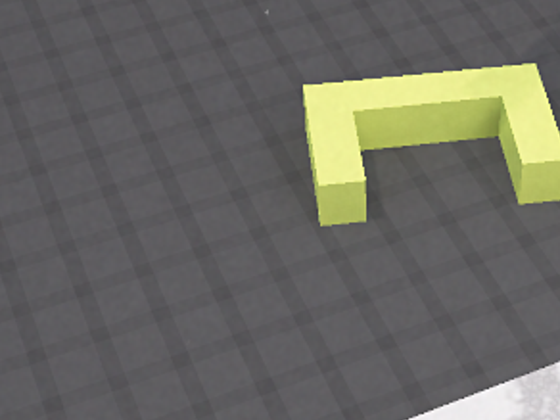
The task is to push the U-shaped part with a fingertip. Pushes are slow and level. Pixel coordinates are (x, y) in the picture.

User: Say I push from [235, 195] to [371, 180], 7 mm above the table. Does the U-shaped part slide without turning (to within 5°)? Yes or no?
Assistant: No
